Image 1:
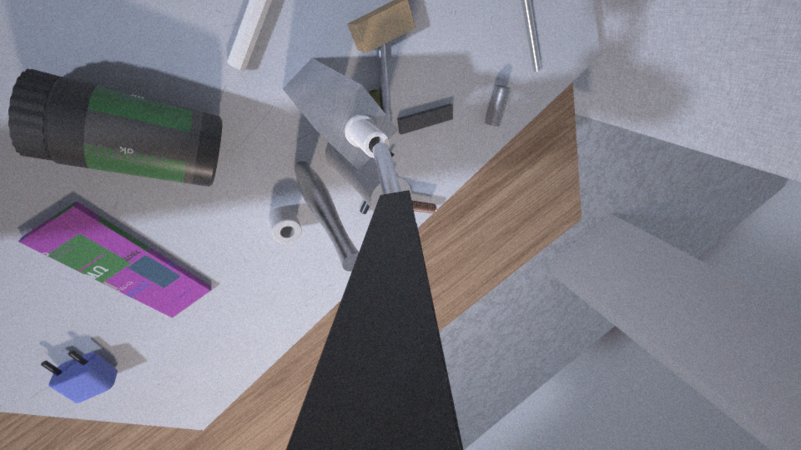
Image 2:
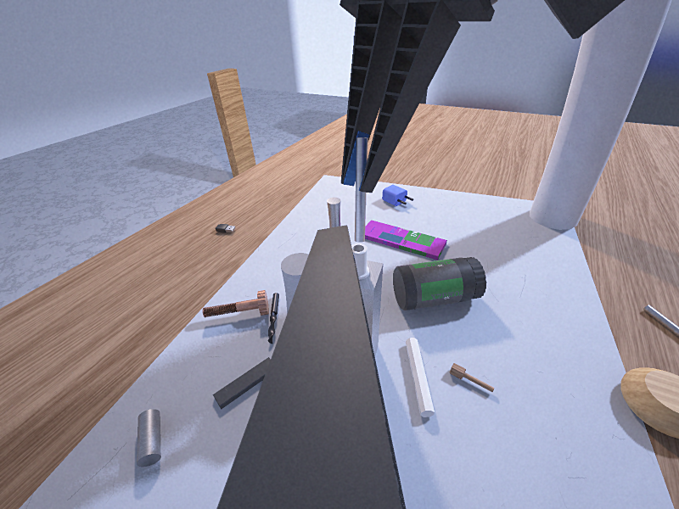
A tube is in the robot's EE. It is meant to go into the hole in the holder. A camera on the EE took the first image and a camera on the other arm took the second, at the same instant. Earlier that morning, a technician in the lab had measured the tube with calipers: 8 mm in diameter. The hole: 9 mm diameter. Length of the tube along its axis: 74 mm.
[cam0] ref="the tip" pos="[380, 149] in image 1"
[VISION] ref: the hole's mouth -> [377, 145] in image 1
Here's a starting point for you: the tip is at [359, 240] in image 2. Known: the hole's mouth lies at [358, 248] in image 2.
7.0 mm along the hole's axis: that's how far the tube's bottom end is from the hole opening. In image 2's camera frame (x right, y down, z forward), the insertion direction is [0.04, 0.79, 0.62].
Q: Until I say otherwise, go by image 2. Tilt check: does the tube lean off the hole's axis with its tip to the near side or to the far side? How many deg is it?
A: Near side, 21°
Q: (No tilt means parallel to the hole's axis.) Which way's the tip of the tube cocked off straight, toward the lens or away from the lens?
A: Toward
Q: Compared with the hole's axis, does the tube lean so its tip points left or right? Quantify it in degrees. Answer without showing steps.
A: Left, 1°
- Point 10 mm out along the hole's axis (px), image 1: [384, 151]
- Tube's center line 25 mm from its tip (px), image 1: [389, 184]
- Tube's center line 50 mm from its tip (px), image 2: [361, 173]
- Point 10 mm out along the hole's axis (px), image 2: [358, 237]
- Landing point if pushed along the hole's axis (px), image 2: [359, 248]
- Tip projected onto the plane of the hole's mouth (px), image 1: [375, 144]
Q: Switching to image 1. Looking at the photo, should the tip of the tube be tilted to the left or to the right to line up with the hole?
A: To the left.
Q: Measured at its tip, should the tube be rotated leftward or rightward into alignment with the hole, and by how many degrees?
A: Leftward, 13°
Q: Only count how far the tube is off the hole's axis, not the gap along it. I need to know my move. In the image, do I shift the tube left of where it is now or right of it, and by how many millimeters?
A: Right of it, 0.8 mm
